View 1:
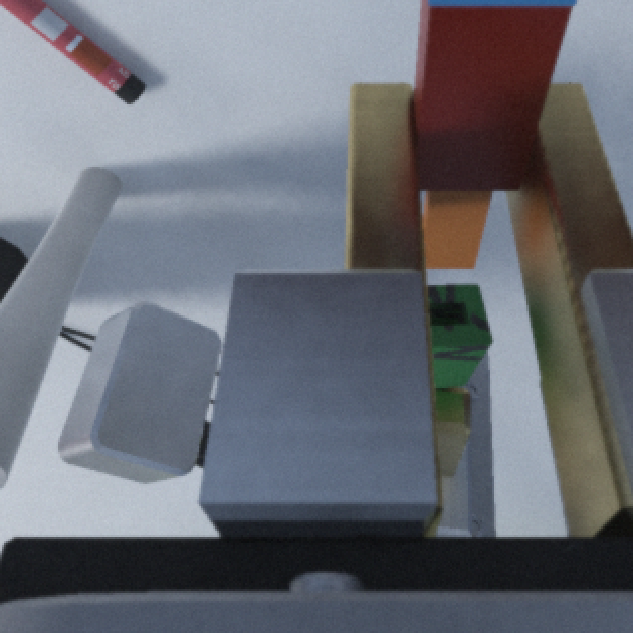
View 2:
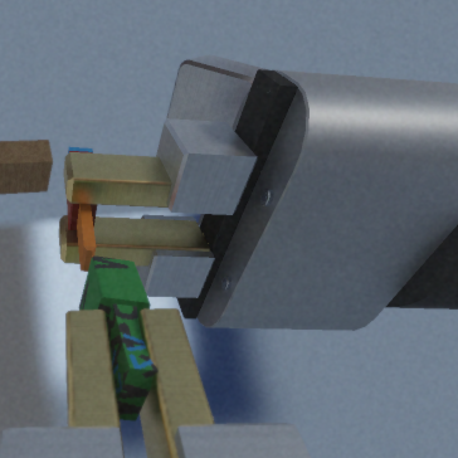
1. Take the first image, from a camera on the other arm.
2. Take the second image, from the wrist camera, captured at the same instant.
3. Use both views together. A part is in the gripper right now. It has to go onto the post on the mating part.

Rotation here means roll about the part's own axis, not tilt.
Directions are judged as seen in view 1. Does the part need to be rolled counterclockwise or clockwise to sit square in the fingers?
Clockwise
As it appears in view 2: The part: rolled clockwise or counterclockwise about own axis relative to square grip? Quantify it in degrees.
11° clockwise
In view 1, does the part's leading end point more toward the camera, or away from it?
Toward
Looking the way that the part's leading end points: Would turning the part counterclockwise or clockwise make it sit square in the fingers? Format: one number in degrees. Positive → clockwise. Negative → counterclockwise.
-11
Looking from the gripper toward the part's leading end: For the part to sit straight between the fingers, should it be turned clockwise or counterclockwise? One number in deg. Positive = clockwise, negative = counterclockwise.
-11
